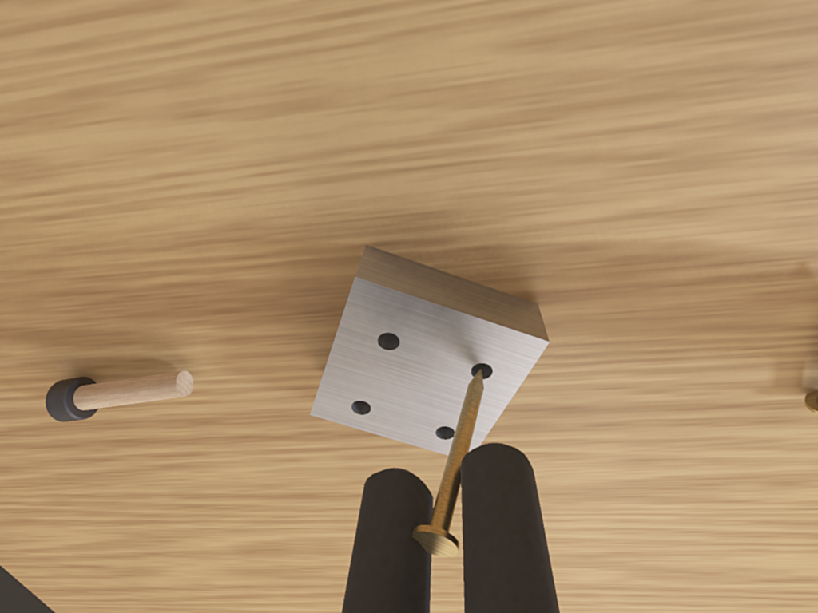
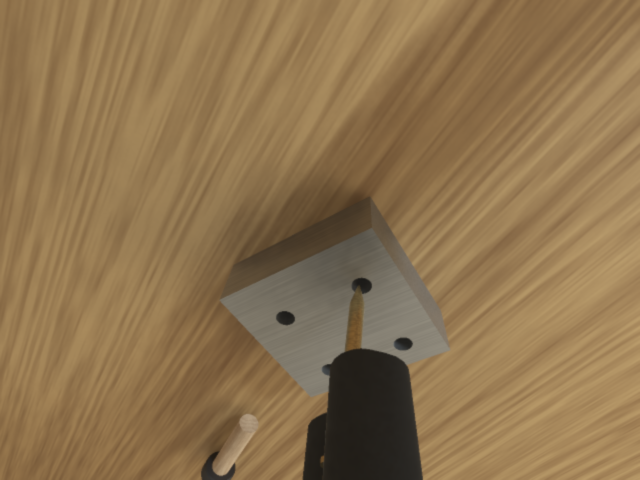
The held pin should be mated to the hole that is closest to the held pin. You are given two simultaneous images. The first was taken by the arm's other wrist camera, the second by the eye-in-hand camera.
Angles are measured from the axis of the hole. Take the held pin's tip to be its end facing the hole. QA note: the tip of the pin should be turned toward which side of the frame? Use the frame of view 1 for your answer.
Left

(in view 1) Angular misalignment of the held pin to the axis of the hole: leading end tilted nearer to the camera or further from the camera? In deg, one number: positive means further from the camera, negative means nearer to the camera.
-4

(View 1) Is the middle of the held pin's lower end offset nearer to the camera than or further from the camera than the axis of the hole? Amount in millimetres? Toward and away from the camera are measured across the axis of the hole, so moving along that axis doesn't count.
nearer, 0.6 mm

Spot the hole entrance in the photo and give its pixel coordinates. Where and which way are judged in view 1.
[481, 371]

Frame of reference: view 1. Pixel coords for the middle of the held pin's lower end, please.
[480, 370]

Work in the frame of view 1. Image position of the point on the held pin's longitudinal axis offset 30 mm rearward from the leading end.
[448, 492]

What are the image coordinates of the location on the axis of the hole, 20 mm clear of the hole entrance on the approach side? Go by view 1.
[488, 442]

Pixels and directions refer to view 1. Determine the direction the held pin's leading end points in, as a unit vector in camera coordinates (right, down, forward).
[0.30, -0.60, 0.74]

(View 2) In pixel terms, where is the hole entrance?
[361, 285]

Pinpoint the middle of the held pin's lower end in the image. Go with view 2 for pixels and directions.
[358, 286]

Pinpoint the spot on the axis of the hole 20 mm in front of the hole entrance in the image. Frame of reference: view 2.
[362, 350]

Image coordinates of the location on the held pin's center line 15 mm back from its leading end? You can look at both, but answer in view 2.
[353, 343]

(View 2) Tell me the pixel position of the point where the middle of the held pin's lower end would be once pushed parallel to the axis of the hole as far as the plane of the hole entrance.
[358, 285]

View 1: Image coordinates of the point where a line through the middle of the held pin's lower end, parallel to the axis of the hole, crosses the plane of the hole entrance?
[480, 369]
